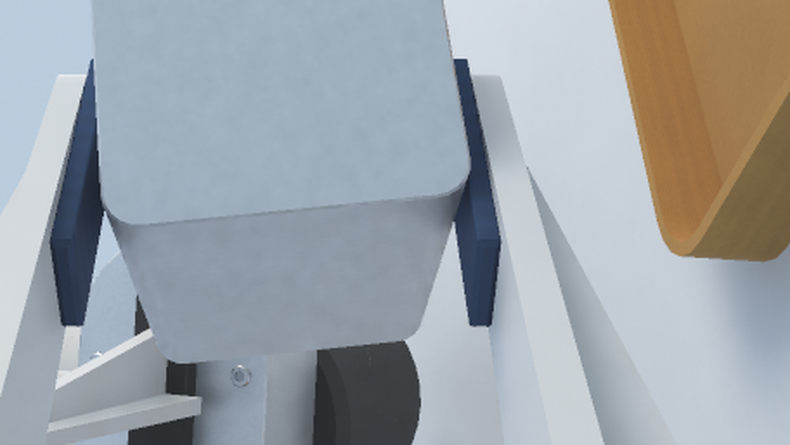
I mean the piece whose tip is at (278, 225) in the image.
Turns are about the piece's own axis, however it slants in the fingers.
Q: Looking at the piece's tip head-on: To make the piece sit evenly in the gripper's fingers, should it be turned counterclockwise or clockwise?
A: counterclockwise
